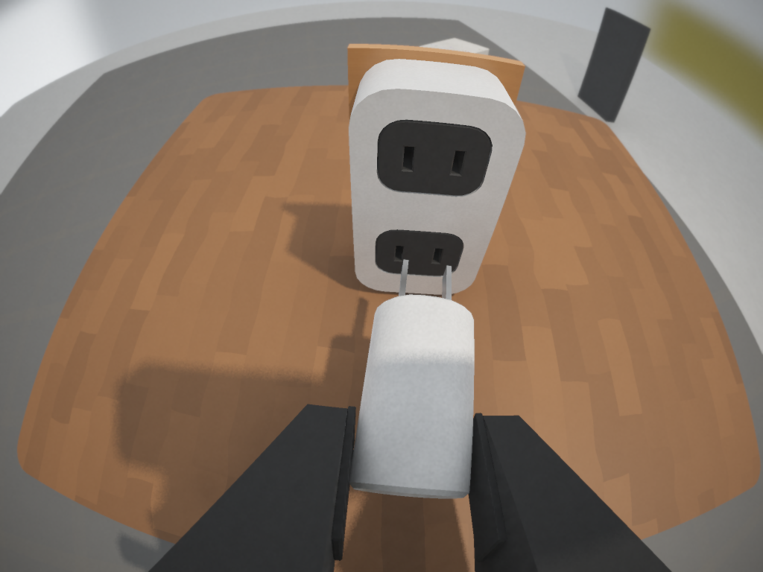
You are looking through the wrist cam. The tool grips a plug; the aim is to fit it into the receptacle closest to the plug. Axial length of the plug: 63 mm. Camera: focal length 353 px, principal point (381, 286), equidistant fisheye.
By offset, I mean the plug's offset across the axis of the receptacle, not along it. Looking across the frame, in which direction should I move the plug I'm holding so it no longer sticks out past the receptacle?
To the left.
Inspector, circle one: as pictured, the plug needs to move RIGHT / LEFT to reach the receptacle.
Left
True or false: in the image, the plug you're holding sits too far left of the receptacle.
False
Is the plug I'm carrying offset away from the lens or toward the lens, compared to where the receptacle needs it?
It's offset toward the lens.
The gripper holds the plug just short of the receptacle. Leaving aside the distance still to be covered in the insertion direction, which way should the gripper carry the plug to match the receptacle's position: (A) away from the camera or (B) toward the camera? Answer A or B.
A
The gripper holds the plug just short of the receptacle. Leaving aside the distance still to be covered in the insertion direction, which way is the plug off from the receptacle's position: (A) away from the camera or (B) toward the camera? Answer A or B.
B
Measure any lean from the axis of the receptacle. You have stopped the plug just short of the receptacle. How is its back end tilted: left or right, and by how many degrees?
Left, 4°
